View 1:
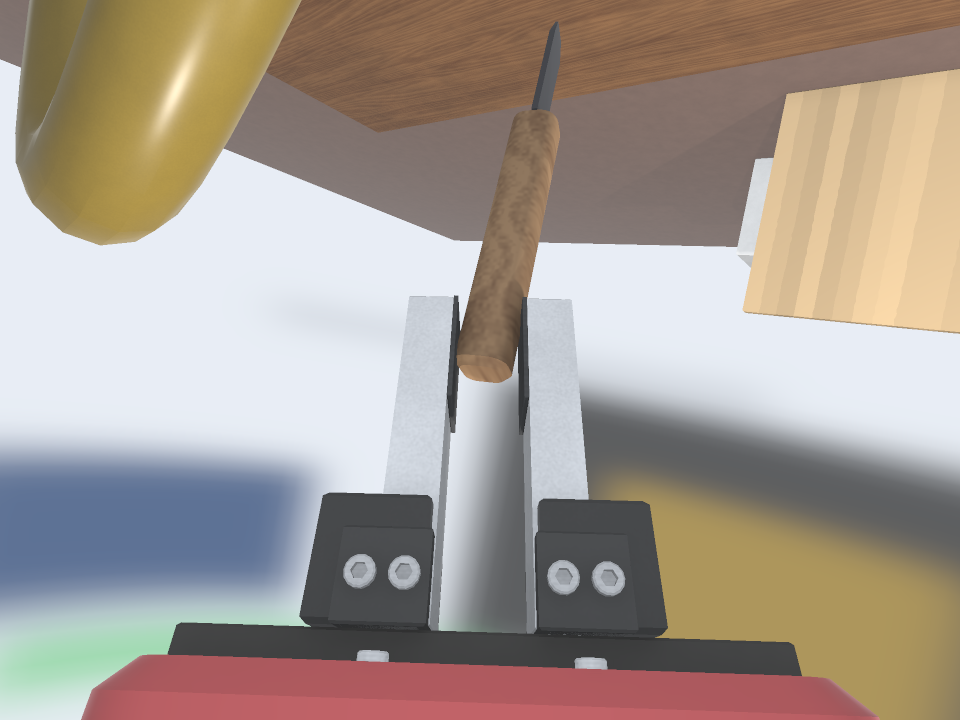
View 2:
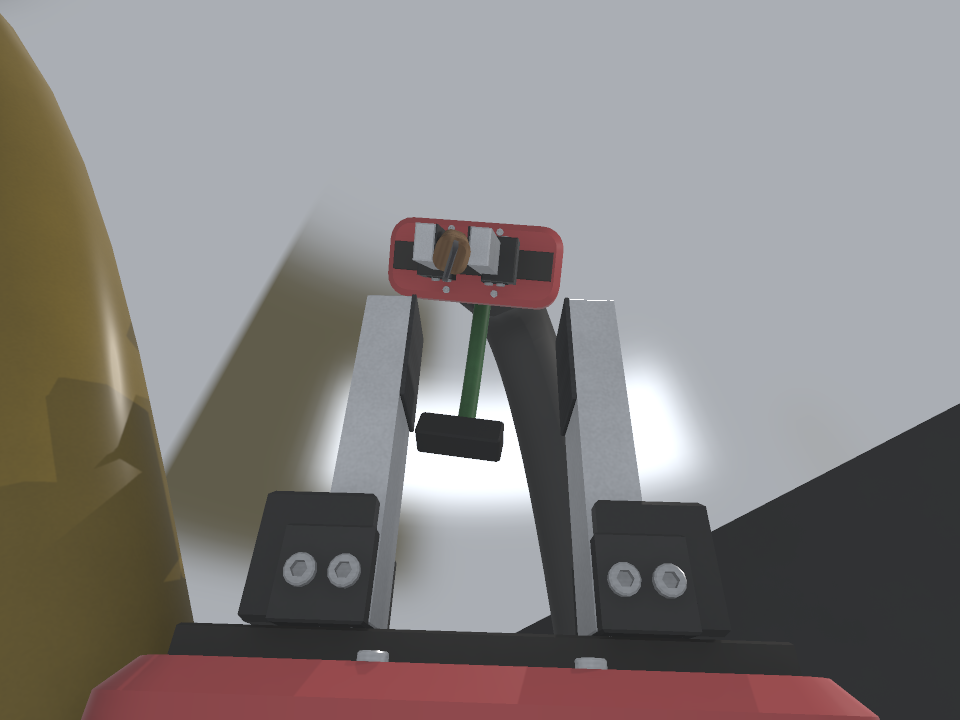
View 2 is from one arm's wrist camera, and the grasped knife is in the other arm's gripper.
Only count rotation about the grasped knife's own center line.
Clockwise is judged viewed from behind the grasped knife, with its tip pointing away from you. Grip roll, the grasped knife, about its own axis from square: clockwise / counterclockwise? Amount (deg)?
counterclockwise, 15°
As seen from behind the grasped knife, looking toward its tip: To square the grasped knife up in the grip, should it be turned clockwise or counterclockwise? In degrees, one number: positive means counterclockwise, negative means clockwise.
-15
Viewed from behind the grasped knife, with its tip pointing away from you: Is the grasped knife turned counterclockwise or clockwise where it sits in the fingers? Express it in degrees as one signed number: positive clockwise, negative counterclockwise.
-15
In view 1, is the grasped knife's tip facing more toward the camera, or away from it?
away
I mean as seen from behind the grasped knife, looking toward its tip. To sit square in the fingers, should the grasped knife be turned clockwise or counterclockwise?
clockwise
